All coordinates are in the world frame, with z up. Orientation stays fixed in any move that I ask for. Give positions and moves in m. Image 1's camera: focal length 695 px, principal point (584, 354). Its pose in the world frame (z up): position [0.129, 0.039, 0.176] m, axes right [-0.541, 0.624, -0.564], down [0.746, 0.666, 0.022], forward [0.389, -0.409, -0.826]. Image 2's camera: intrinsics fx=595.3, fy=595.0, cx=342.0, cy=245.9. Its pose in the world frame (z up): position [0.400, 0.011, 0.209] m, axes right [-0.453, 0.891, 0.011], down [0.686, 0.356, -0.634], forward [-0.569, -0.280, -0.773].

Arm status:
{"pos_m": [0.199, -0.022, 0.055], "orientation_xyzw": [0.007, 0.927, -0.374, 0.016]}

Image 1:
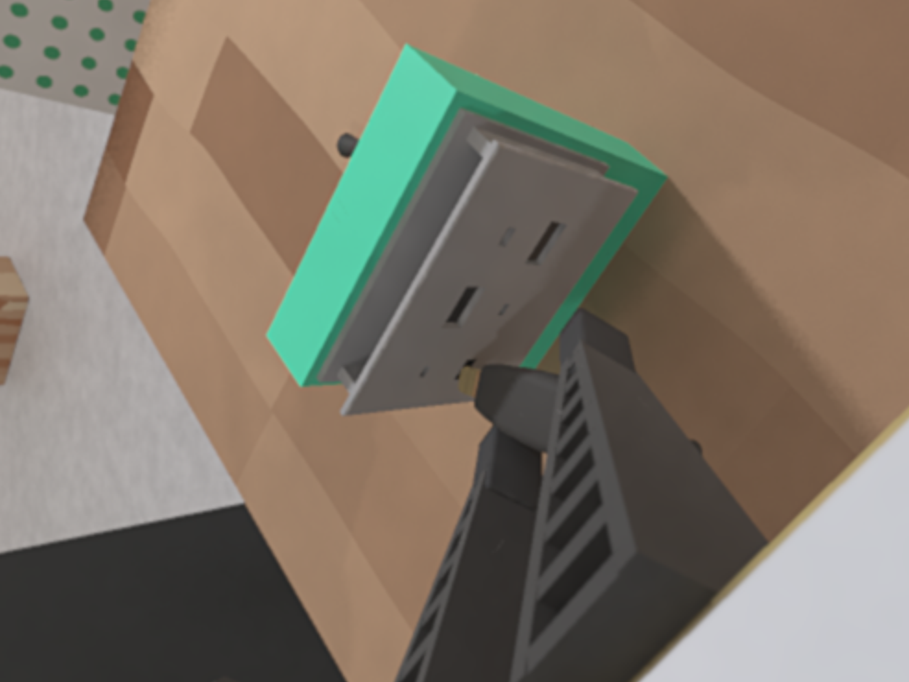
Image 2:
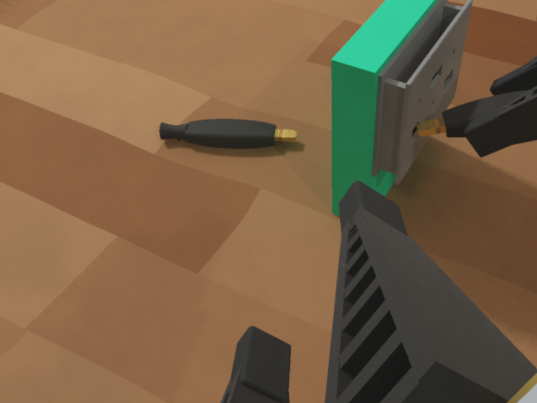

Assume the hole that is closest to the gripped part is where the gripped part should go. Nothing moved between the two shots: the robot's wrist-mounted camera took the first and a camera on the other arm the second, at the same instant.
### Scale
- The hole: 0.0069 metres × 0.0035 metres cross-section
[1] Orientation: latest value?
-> [0.007, 0.927, -0.374, 0.016]

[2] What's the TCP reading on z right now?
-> 0.055
